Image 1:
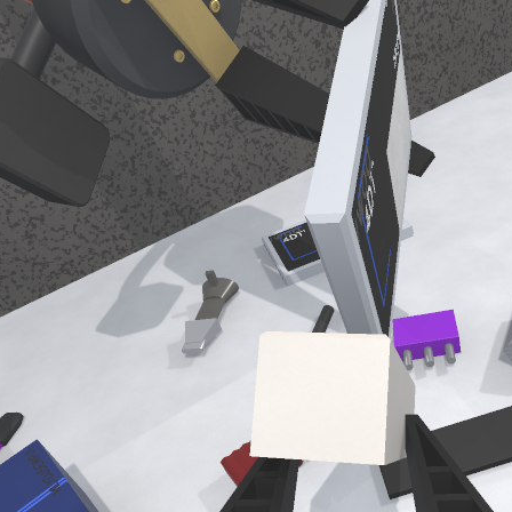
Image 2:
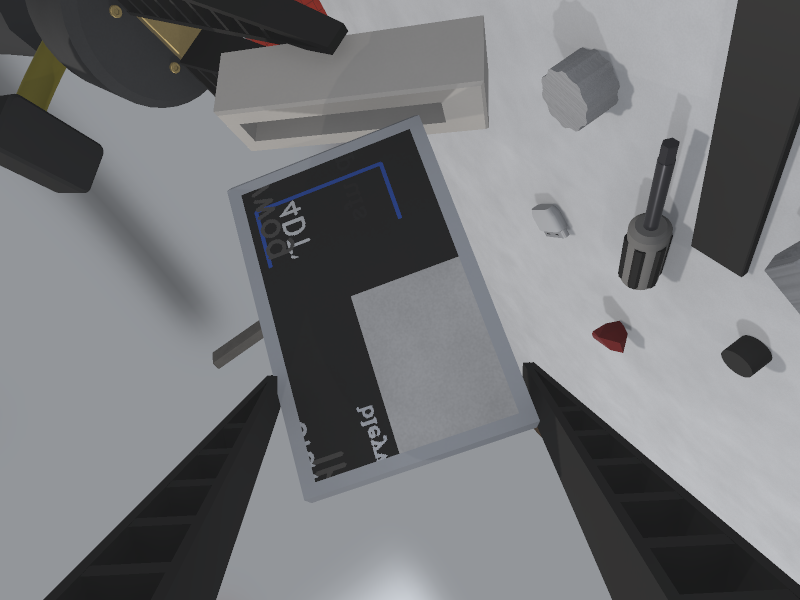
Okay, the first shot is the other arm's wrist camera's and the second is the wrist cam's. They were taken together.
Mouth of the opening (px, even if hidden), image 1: (355, 361)
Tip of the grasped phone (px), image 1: (353, 309)
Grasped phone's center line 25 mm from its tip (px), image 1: (364, 234)
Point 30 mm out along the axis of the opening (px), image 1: (362, 251)
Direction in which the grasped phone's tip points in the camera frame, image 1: [-0.13, 0.87, -0.48]
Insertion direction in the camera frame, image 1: [-0.06, 0.99, -0.16]
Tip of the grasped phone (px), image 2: (324, 156)
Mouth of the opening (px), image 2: (341, 123)
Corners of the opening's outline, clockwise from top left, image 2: (239, 124), (441, 102), (446, 122), (255, 141)
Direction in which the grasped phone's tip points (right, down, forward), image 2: [-0.31, -0.91, 0.28]
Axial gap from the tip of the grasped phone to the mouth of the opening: 12.7 mm
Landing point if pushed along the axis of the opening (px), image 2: (326, 123)
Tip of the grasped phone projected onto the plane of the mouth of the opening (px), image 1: (350, 358)
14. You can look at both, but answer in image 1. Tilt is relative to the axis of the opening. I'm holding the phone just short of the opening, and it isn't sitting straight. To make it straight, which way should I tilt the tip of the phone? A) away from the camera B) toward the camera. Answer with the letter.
A
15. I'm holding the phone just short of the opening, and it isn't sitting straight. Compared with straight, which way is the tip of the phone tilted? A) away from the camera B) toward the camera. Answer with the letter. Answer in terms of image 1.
B
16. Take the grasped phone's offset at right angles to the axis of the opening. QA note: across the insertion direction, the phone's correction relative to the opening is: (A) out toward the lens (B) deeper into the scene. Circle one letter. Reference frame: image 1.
B
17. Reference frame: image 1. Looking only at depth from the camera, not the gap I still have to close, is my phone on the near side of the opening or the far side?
It's on the near side.
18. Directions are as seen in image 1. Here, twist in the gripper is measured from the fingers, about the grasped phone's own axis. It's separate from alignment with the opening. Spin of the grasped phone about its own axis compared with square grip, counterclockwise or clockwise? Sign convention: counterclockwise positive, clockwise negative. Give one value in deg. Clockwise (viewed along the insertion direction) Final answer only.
9
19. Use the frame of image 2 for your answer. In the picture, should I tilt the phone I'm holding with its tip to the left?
No
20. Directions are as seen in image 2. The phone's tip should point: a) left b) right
b
